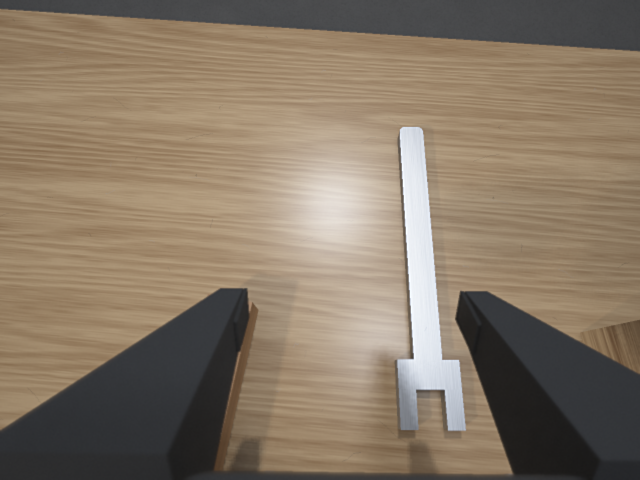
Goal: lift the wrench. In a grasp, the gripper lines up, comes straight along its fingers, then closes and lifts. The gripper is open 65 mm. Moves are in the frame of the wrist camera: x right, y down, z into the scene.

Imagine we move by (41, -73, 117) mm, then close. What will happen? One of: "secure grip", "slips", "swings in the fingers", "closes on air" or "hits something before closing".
secure grip

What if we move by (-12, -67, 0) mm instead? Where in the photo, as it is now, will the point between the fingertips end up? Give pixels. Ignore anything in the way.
(314, 88)

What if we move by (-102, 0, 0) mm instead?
(25, 303)

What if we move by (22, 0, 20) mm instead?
(409, 295)

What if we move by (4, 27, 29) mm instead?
(358, 363)

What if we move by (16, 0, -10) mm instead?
(412, 308)

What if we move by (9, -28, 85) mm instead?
(358, 224)

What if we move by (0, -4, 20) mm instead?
(348, 283)

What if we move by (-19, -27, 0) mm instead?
(291, 216)
